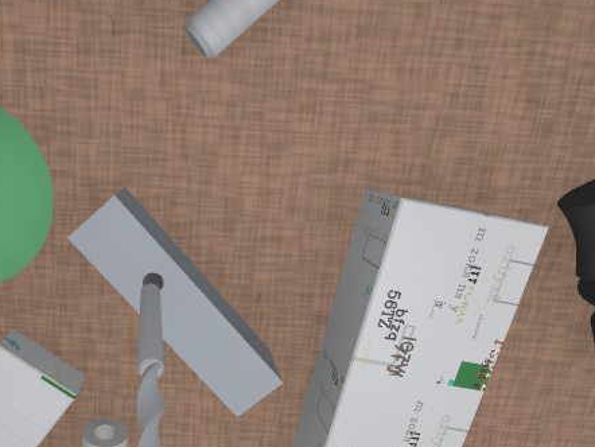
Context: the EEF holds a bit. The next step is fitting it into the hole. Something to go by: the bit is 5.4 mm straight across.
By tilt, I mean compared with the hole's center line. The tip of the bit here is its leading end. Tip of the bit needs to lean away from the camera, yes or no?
Yes

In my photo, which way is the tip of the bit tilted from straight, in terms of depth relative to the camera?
Toward the camera

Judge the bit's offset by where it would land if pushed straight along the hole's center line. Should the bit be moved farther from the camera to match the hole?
No

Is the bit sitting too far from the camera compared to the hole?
Yes

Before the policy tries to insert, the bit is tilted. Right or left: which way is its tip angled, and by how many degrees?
Left, 6 degrees

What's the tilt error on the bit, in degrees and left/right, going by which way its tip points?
6° left
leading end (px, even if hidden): [150, 291]
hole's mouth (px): [153, 282]
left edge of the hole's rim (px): [142, 280]
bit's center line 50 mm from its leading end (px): [151, 428]
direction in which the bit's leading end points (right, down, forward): [-0.07, -0.39, 0.92]
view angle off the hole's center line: 18°
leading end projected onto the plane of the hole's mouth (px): [151, 287]
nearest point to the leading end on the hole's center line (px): [152, 286]
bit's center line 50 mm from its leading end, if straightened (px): [129, 389]
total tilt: 10°
